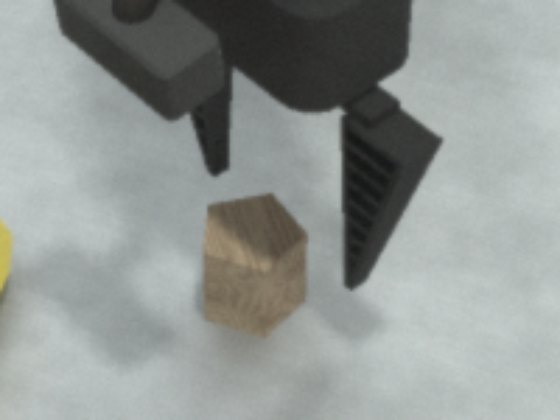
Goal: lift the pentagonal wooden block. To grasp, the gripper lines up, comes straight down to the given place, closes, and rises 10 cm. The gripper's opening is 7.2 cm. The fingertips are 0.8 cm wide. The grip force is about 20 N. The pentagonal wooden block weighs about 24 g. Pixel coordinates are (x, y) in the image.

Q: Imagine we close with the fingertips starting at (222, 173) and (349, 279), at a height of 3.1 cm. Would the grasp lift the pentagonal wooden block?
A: Yes.
